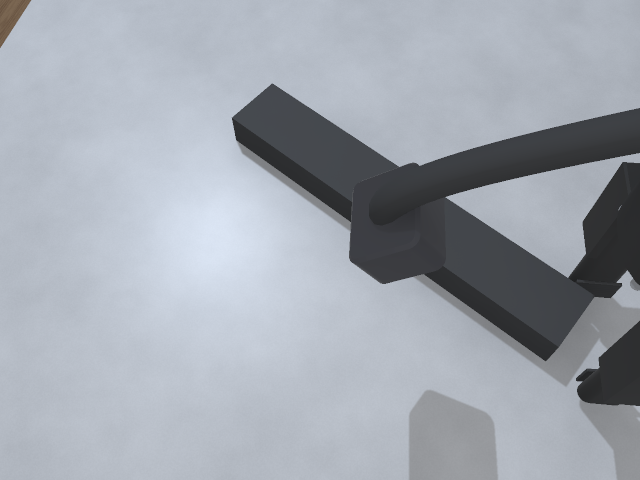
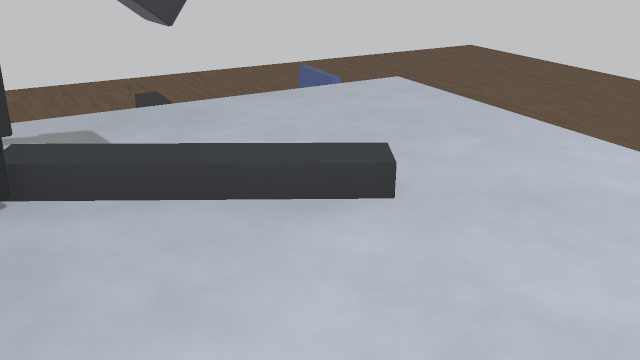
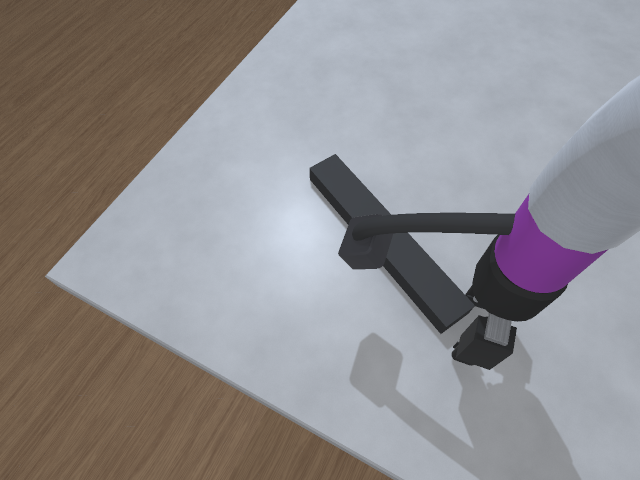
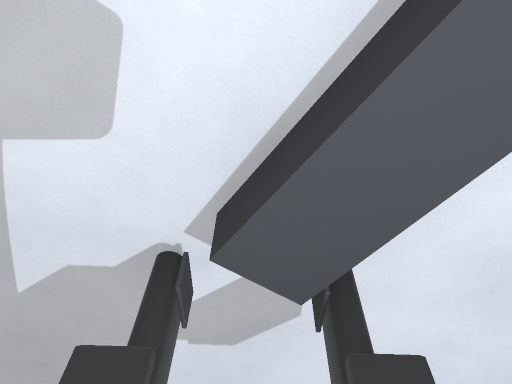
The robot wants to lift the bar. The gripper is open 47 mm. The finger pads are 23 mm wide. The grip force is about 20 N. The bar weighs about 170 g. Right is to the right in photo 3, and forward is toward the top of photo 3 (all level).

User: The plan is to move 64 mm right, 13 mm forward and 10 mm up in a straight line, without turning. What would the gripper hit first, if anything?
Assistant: Nothing
